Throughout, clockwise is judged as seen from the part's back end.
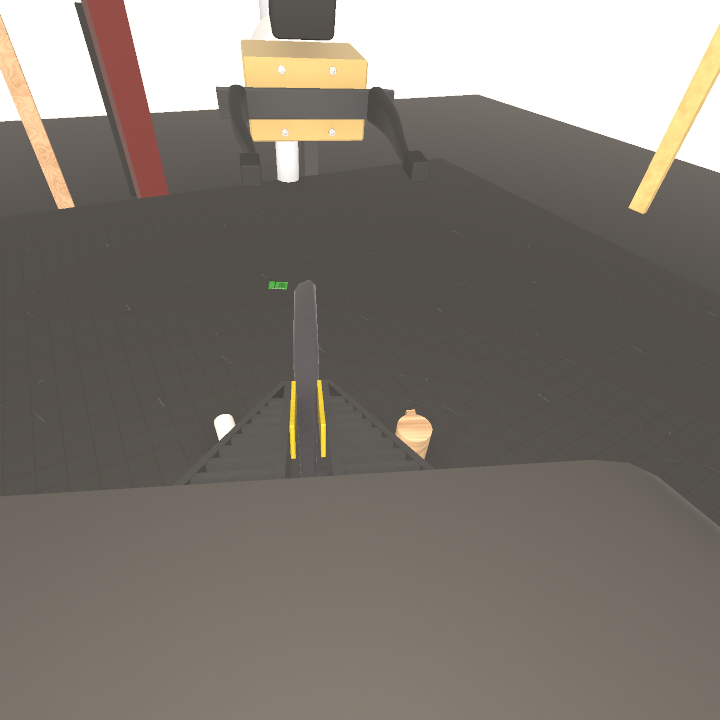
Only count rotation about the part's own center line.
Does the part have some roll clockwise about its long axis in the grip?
no
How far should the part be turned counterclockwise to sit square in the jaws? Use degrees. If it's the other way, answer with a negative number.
-29
